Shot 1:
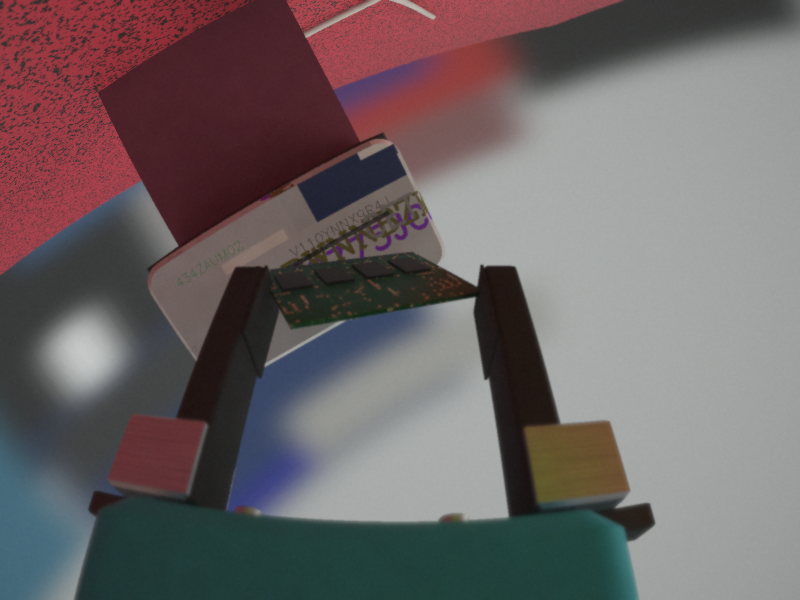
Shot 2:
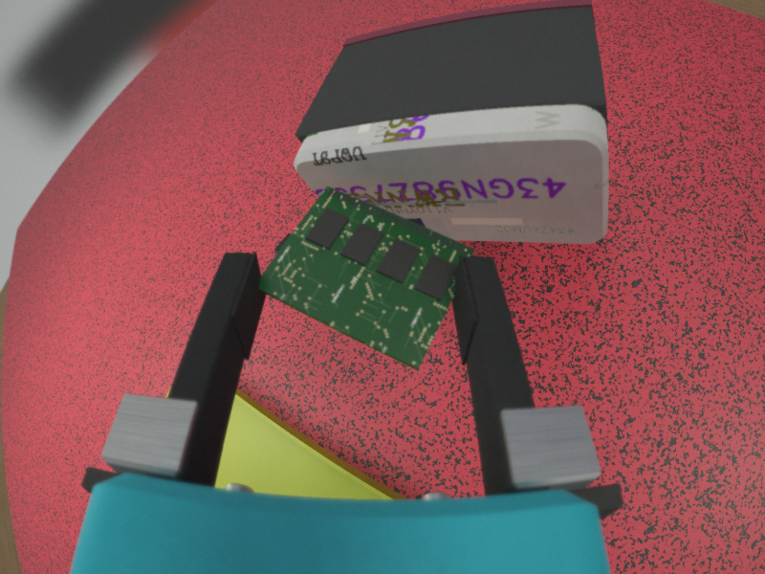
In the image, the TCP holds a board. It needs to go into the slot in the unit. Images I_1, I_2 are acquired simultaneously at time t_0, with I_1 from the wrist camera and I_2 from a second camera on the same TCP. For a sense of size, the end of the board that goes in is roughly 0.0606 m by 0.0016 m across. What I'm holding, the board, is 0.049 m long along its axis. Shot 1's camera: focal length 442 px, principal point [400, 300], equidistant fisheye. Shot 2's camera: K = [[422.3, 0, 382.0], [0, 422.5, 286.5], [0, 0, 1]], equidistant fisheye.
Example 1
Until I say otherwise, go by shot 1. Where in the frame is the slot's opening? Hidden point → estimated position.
[321, 249]
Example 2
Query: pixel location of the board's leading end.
[340, 262]
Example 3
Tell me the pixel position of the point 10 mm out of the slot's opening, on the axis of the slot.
[323, 253]
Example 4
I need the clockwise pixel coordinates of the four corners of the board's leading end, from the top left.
[262, 270], [409, 251], [409, 255], [263, 274]
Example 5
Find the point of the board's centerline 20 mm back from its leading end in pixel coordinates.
[359, 277]
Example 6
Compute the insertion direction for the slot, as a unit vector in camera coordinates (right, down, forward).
[-0.25, -0.28, 0.93]
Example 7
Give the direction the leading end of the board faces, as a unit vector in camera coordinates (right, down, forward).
[-0.44, -0.34, 0.83]
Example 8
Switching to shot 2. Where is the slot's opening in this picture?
[419, 203]
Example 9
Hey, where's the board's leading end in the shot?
[398, 216]
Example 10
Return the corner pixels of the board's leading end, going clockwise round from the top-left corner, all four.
[329, 186], [472, 247], [471, 250], [329, 189]
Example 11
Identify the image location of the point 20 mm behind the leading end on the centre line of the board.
[373, 257]
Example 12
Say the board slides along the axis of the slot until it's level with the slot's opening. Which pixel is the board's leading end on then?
[405, 194]
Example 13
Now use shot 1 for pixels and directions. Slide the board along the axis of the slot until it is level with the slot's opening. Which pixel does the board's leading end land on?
[337, 257]
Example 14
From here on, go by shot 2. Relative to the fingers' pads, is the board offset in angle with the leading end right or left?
right
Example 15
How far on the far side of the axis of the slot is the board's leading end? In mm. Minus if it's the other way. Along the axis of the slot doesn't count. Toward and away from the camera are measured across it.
-3.0
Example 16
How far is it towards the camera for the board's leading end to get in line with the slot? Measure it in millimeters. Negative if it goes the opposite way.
-3.0
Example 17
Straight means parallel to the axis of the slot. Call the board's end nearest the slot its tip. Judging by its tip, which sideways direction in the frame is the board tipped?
Right
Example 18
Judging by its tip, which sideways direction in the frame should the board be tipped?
Left
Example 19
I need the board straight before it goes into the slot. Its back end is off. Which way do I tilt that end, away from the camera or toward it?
Away from the camera.
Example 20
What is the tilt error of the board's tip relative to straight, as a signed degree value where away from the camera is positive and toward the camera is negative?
+4°
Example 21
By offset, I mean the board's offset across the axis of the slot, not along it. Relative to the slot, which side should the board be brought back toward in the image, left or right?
Right
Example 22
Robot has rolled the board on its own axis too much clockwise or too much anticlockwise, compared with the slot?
clockwise
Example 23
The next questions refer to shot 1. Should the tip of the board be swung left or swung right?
It should be swung right.
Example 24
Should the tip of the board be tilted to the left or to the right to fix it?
The tip should be tilted to the right.
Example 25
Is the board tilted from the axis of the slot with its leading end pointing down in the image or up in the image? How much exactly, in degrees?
5° up
